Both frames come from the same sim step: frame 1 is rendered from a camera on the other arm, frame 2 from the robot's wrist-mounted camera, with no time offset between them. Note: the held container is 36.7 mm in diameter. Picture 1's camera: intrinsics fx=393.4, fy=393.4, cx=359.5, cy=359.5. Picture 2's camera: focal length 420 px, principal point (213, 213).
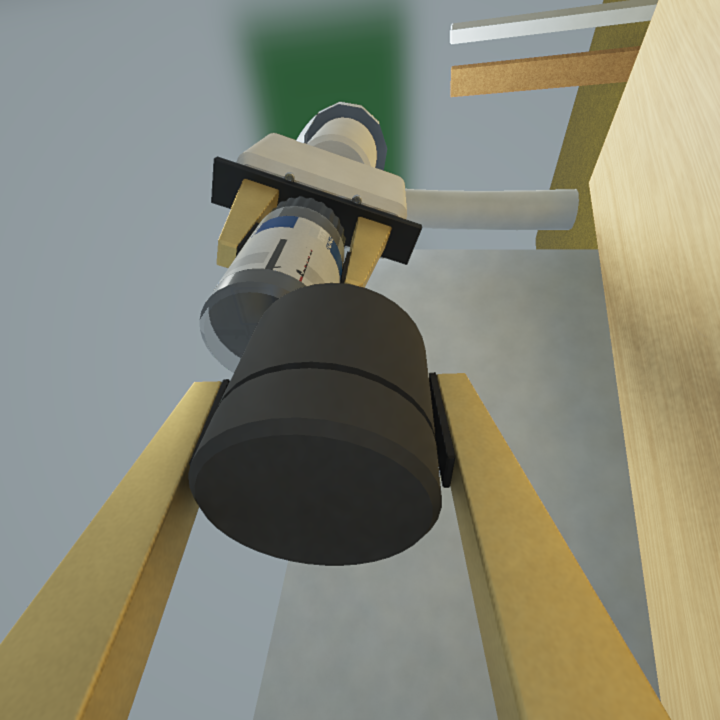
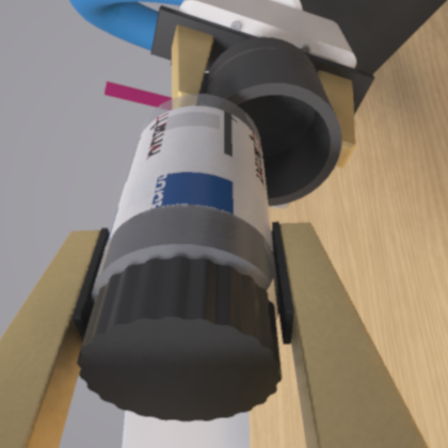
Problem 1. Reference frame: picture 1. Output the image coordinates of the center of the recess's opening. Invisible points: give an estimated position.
(338, 360)
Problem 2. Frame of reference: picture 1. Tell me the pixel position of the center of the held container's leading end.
(261, 342)
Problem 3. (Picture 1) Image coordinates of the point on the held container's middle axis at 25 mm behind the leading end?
(280, 297)
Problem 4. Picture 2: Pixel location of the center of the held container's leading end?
(200, 147)
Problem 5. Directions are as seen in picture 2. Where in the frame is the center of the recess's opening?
(269, 151)
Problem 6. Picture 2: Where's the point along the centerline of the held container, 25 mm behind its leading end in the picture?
(196, 198)
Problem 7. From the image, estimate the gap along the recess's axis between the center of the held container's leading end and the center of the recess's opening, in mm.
6.9 mm
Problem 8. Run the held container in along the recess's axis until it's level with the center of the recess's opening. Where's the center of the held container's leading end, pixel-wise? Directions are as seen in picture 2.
(201, 136)
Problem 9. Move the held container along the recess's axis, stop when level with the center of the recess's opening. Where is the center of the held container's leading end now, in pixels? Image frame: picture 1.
(255, 357)
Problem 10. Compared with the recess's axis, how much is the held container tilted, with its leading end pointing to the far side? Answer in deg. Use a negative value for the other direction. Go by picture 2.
-1
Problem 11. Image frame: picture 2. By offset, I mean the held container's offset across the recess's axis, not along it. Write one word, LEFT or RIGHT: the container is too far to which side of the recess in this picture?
LEFT
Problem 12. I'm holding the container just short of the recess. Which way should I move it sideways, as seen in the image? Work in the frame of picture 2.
Right.
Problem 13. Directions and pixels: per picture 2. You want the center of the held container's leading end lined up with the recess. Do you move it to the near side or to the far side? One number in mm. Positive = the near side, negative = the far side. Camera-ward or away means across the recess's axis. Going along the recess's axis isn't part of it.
-7.1
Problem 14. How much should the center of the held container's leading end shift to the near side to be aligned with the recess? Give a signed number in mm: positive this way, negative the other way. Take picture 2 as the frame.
-7.1
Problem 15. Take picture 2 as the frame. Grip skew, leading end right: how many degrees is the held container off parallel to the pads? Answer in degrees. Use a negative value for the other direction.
+1
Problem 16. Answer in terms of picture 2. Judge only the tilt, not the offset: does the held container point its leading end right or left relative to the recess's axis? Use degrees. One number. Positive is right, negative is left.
0
